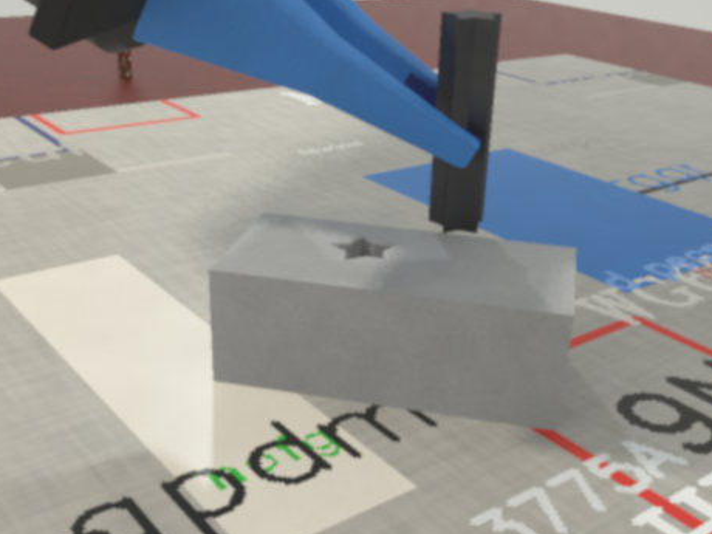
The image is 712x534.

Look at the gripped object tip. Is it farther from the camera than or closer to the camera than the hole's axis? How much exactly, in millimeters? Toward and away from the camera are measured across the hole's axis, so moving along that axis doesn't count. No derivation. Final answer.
17.7 mm farther
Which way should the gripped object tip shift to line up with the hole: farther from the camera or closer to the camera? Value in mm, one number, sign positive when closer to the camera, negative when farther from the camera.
17.7
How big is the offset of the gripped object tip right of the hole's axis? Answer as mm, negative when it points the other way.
20.7
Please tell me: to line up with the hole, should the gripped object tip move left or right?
left
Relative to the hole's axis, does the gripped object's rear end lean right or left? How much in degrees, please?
0°
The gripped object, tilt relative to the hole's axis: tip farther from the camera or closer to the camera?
farther
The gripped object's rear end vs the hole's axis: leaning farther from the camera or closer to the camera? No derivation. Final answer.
closer
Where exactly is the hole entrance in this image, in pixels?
[364, 248]
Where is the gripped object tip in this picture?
[456, 224]
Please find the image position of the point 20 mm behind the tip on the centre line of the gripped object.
[463, 142]
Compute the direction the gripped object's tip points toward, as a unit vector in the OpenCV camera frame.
[-0.04, 0.88, 0.47]
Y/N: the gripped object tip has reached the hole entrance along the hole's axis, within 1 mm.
yes
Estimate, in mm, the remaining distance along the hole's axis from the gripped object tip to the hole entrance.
0.4 mm
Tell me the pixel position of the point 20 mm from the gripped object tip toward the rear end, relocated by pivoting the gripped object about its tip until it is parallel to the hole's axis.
[463, 141]
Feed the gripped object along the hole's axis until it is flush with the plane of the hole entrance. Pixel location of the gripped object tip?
[456, 225]
